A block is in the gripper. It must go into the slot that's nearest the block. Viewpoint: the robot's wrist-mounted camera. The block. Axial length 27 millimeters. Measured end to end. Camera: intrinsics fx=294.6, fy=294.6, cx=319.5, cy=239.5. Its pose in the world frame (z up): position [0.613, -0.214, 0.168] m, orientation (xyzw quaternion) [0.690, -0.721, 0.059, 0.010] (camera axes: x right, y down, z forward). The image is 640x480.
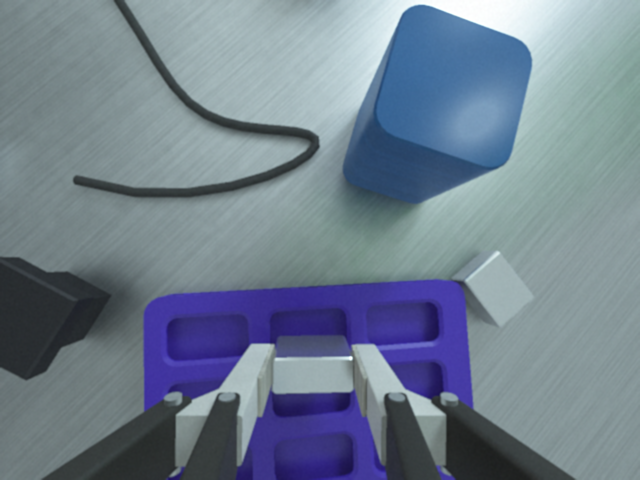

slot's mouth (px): [309, 331]
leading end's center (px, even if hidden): [311, 350]
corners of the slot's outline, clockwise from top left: [268, 312], [346, 307], [348, 349], [270, 355]
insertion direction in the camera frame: [-0.10, 0.07, 0.99]
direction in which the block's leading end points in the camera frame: [-0.06, -0.03, 1.00]

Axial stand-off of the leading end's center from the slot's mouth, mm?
Unclear from nearly end-on: about 1 to 18 mm. A look from the side would settle it.
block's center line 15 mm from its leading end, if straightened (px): [313, 360]
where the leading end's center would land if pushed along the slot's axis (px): [310, 346]
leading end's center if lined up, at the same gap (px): [309, 333]

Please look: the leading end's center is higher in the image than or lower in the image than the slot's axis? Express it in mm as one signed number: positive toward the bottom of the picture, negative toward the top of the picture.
+8.0

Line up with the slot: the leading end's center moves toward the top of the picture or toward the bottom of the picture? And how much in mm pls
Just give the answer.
up, 8.0 mm

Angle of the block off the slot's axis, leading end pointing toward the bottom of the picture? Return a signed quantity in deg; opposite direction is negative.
-5.8

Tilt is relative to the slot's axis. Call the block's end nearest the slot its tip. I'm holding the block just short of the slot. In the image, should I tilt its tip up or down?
Down

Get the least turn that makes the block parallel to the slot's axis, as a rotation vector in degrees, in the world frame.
[2, 6, 0]

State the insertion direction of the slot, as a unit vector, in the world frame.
[0.00, 0.00, -1.00]

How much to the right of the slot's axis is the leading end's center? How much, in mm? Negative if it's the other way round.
+0.8

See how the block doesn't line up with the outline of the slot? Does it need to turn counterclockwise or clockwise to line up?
counterclockwise

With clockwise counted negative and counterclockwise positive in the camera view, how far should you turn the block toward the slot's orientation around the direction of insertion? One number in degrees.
+3.0°
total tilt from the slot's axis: 6.0°
